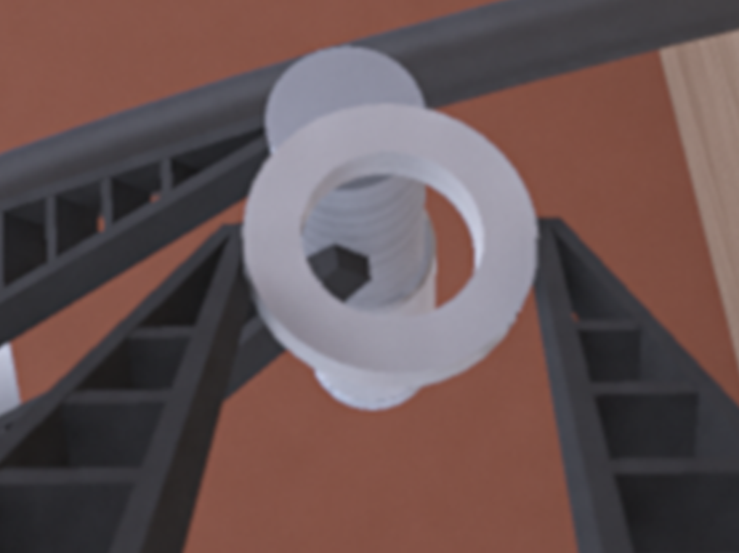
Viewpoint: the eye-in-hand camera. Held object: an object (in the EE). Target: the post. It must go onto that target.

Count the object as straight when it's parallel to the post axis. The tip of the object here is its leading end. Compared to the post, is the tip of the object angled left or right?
Left.
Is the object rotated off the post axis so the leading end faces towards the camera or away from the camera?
towards
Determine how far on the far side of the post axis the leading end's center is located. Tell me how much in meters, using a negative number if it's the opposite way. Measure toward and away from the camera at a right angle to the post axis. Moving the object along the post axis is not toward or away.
-0.0151
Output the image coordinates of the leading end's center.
(388, 253)
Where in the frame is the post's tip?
(345, 117)
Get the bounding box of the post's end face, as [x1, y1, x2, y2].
[266, 47, 424, 189]
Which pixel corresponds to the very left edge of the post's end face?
(266, 124)
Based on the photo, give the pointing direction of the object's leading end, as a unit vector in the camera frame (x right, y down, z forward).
[-0.11, 0.38, 0.92]
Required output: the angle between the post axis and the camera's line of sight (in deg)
26°
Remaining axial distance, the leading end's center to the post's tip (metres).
0.0024 m
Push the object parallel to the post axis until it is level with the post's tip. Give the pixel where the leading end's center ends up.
(389, 262)
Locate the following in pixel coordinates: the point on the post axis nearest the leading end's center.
(344, 105)
